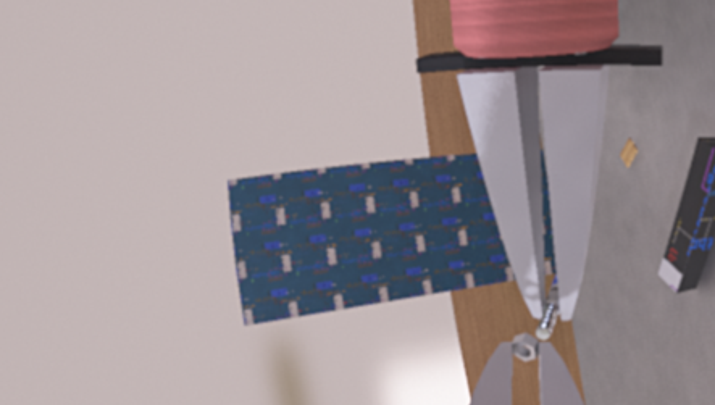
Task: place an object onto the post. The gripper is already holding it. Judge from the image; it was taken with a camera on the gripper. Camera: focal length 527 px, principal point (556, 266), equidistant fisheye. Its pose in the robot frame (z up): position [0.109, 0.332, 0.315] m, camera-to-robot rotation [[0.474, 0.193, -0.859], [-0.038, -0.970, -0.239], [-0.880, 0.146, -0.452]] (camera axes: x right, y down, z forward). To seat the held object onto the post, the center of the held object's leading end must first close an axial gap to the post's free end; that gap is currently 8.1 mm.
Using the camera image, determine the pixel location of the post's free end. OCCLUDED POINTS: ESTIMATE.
(542, 334)
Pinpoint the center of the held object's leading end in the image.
(528, 342)
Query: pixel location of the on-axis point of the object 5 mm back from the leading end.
(523, 351)
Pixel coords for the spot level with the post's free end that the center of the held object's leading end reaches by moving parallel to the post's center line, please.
(532, 331)
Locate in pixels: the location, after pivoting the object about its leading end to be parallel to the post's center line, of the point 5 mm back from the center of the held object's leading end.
(525, 349)
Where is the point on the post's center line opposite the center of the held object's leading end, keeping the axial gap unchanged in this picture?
(538, 345)
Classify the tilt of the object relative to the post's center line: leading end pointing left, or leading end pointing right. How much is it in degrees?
4.4° right
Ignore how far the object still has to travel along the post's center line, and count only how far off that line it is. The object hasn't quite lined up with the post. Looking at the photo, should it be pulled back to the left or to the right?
It should be pulled back to the right.
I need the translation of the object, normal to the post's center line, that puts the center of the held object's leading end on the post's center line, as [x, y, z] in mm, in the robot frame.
[2.5, -1.0, -3.3]
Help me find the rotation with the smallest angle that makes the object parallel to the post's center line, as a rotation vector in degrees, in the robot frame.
[-4, 8, 8]
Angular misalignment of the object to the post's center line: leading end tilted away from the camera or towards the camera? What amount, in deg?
11.1° towards
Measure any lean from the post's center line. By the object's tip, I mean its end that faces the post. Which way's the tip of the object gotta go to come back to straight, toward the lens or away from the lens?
Away
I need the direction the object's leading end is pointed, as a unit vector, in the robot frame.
[-0.62, 0.35, -0.71]
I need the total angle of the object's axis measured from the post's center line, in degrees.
11.9
